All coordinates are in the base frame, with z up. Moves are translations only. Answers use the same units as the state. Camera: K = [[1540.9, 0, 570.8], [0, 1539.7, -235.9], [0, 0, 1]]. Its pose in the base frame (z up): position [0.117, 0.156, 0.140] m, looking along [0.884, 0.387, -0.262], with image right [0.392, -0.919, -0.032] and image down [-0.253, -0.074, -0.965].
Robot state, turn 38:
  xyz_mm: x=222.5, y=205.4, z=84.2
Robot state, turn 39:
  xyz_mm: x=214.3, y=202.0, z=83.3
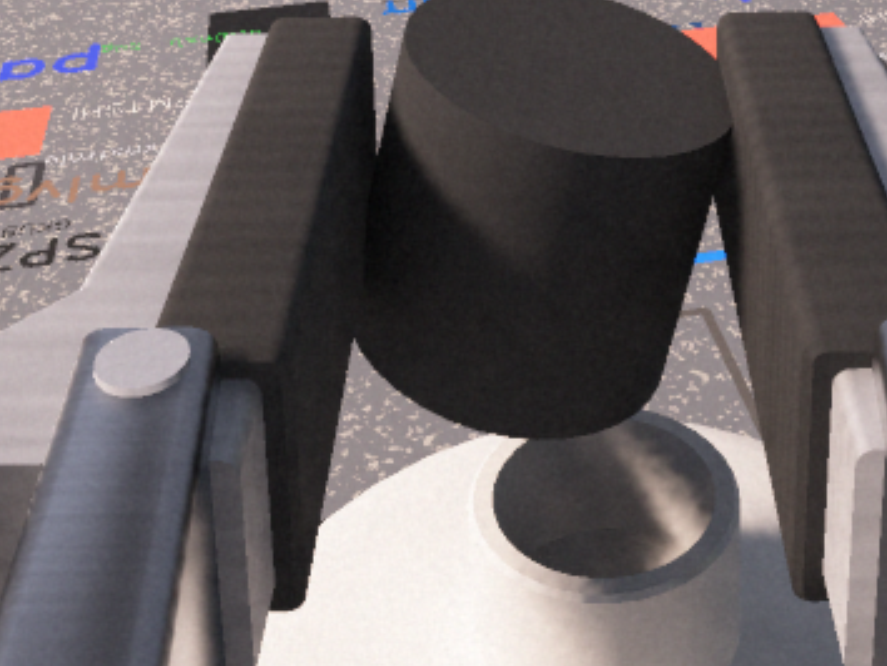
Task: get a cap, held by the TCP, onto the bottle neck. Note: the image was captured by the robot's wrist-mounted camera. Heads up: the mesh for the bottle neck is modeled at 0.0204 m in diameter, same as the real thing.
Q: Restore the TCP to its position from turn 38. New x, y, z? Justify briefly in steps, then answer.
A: Now at x=214.3, y=202.0, z=83.3
Move by x=8.2, y=3.4, z=0.9
x: 214.3 + 8.2 = 222.5
y: 202.0 + 3.4 = 205.4
z: 83.3 + 0.9 = 84.2
Answer: x=222.5, y=205.4, z=84.2

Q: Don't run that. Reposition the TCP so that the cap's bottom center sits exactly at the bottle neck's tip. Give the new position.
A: x=213.3, y=194.1, z=71.5

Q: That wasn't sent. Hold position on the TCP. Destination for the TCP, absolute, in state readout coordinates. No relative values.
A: x=214.3, y=202.0, z=83.3
